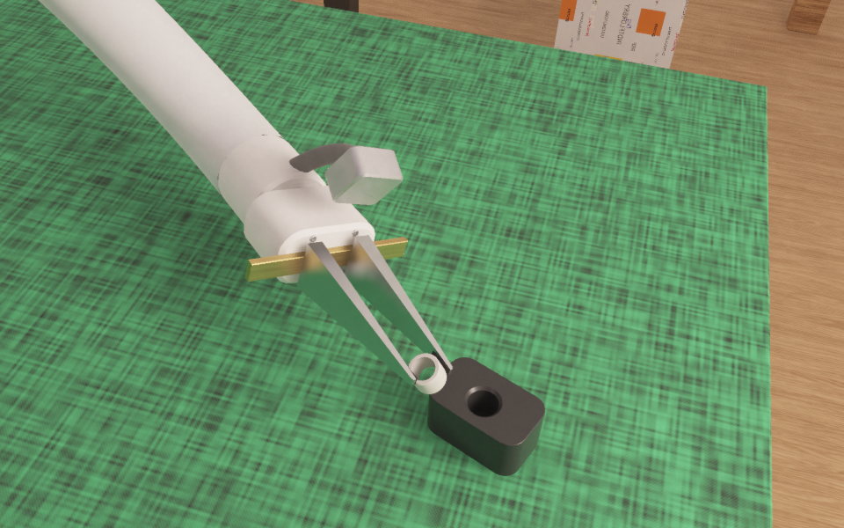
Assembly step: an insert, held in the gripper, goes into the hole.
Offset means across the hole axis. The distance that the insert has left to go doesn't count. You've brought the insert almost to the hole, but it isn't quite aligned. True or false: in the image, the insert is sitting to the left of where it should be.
True
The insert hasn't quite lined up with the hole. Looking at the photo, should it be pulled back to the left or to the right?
It should be pulled back to the right.
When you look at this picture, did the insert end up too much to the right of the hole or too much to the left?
left
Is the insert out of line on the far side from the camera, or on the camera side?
On the camera side, 10 mm.
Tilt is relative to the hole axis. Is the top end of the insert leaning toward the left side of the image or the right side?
Left side
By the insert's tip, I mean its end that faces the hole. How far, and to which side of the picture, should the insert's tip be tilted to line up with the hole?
17° to the left
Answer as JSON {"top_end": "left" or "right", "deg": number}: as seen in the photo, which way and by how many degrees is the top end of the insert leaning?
{"top_end": "left", "deg": 17}
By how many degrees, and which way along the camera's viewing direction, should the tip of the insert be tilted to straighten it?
18° toward the camera
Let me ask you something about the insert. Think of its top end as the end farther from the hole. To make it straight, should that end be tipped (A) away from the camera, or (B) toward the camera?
A
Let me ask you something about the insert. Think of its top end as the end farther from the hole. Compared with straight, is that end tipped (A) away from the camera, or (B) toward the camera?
B
